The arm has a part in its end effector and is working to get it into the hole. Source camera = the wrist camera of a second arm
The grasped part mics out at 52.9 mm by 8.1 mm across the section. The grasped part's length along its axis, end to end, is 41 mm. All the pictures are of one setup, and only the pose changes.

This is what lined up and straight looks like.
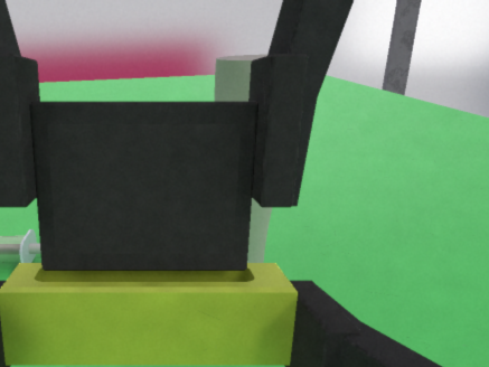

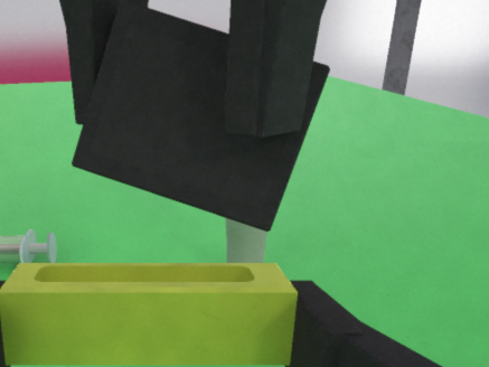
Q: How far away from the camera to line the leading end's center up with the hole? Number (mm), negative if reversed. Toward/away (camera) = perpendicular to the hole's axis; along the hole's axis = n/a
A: -3.1
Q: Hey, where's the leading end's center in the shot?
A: (169, 198)
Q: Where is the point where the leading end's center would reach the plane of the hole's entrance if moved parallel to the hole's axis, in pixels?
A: (168, 269)
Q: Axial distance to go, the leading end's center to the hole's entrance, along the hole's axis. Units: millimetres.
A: 19.4 mm

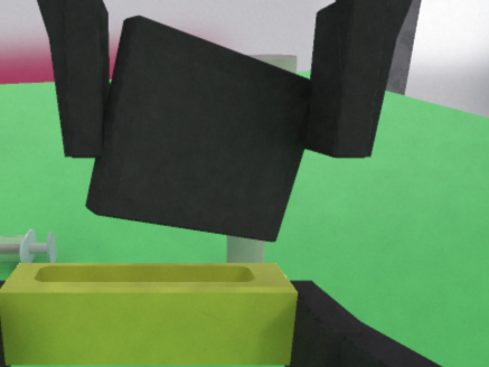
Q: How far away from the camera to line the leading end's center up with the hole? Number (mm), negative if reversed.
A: 2.6
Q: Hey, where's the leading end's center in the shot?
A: (187, 226)
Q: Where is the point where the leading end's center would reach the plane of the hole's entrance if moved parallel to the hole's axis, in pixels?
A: (186, 277)
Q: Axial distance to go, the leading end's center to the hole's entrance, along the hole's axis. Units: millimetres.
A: 13.6 mm

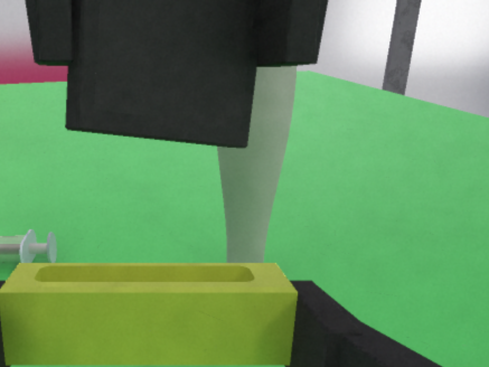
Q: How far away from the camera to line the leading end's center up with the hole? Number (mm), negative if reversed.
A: -11.3
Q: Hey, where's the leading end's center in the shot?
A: (163, 139)
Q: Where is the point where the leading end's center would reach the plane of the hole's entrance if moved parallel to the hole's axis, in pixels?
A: (162, 259)
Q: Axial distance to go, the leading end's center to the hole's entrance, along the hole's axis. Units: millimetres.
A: 33.4 mm
